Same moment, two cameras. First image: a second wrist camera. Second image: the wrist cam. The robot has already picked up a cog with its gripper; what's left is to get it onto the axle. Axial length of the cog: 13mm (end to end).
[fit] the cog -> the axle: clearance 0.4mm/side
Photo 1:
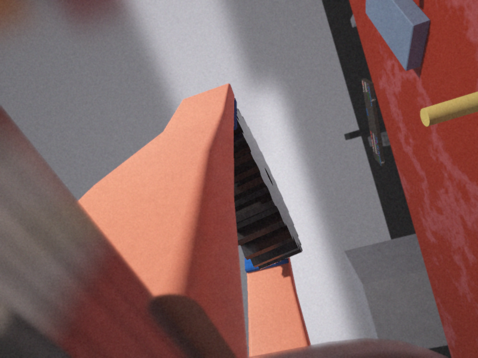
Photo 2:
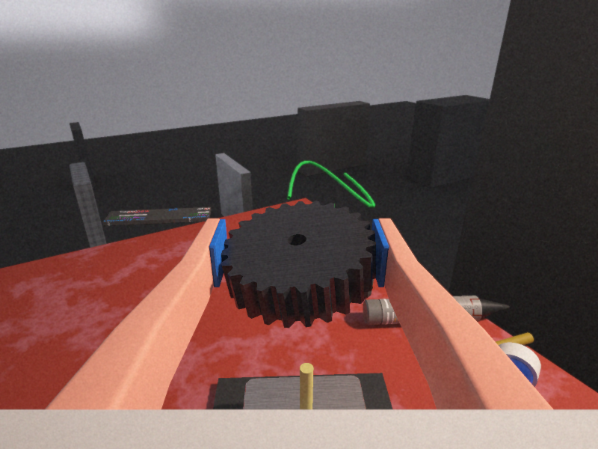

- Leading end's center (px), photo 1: (268, 176)
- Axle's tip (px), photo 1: (424, 117)
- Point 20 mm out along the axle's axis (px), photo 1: (354, 138)
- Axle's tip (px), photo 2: (306, 368)
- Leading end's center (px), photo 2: (301, 271)
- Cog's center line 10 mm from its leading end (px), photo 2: (297, 247)
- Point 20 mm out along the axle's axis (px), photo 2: (307, 328)
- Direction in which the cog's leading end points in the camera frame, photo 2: [0.11, 0.84, 0.54]
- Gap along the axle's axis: 47.3 mm
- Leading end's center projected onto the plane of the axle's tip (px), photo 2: (300, 374)
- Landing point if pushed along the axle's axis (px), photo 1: (430, 128)
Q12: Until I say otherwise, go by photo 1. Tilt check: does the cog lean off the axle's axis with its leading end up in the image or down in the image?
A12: Up
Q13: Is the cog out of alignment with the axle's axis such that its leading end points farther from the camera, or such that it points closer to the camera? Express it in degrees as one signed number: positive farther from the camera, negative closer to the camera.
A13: 1.3
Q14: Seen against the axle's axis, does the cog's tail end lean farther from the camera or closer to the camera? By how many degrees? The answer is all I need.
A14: Closer, 1.3°
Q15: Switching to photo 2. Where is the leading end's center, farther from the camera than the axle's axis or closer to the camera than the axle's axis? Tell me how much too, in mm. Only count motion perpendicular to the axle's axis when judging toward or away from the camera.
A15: Closer, 3.1 mm
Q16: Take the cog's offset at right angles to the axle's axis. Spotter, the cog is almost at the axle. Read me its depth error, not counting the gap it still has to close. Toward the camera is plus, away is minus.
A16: +3.1 mm
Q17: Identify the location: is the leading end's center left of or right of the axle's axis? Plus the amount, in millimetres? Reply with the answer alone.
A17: Left, 2.2 mm
